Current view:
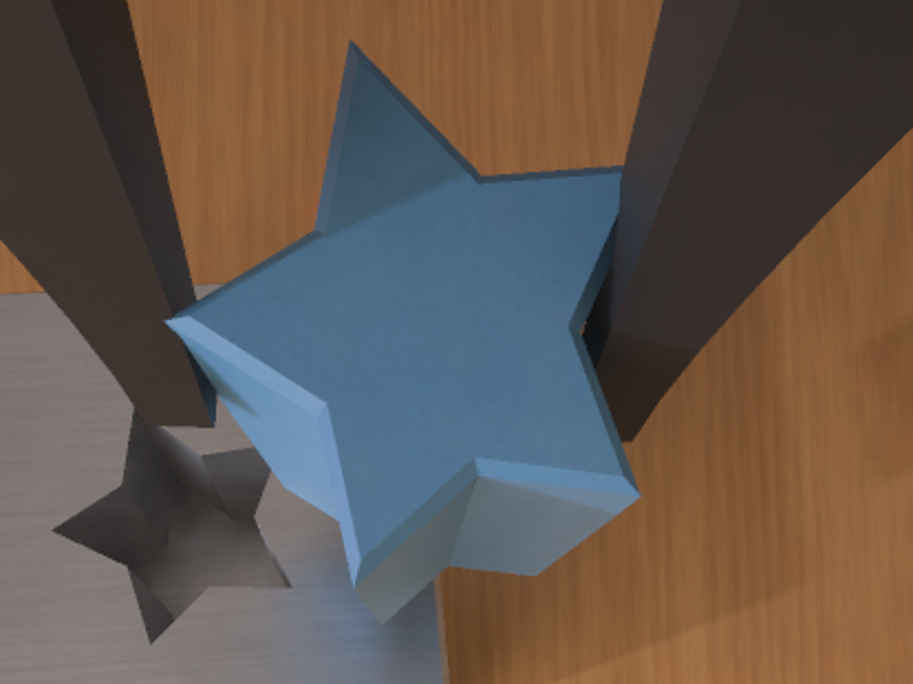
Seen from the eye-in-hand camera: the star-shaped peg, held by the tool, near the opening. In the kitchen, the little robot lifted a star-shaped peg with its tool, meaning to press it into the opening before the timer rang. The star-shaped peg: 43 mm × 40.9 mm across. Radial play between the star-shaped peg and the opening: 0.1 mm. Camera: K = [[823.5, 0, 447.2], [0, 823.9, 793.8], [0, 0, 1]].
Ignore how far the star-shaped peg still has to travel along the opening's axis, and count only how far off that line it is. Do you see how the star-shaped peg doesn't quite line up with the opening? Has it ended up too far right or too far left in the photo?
It's ended up too far right.

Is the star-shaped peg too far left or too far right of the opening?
right

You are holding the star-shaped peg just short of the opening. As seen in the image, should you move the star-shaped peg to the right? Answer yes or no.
No

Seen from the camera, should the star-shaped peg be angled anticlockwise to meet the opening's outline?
Yes

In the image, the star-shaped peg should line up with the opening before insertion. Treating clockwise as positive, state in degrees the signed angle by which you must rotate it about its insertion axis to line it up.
-5.2°

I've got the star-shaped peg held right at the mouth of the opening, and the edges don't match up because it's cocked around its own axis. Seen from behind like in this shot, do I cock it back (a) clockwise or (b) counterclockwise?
b

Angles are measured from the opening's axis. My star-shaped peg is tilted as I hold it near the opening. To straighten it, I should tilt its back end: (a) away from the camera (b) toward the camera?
a

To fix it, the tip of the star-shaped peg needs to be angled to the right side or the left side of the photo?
It needs to be angled to the left side.

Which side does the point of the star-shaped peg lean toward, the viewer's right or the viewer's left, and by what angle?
The viewer's right, 4.5°

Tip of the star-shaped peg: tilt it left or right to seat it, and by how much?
Left by 4.5°
